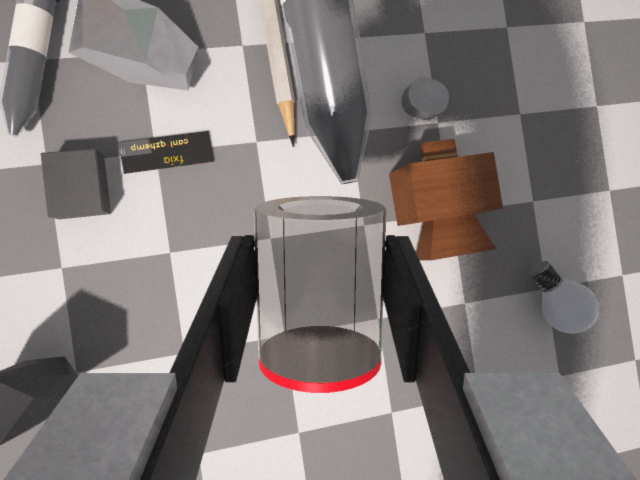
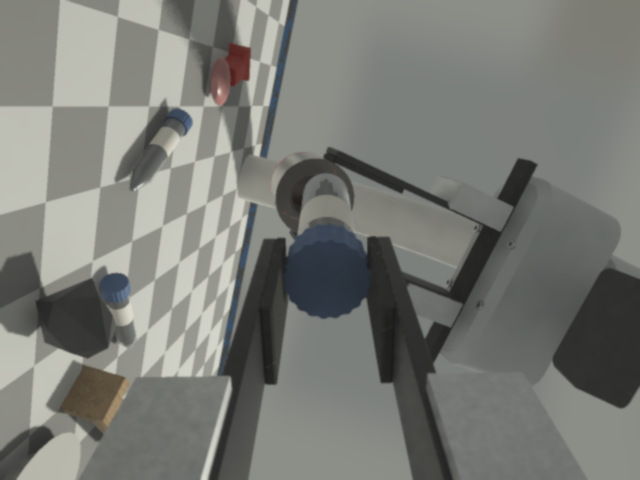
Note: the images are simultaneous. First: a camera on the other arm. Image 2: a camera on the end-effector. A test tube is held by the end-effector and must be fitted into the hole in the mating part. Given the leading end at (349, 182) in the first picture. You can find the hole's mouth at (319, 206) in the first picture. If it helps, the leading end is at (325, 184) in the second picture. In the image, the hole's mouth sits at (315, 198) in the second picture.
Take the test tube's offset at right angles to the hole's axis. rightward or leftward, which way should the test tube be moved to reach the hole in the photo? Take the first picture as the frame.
leftward
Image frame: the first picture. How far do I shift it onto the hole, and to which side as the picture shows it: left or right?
7.6 mm to the left
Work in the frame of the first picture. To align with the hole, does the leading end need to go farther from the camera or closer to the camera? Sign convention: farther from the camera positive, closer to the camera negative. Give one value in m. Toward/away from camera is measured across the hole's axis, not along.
0.0001
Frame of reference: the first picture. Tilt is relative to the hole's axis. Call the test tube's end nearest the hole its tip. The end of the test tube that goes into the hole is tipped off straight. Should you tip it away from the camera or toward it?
away
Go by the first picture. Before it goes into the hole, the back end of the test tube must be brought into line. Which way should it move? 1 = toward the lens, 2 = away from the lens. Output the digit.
1
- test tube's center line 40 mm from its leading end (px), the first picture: (320, 19)
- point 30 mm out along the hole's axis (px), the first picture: (319, 85)
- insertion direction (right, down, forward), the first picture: [0.00, 0.97, 0.25]
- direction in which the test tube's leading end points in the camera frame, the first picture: [0.19, 0.97, 0.17]
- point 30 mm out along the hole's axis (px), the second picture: (326, 211)
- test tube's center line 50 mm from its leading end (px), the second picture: (326, 225)
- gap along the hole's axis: 0.0063 m
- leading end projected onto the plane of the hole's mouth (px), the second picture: (323, 183)
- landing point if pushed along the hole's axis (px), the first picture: (349, 206)
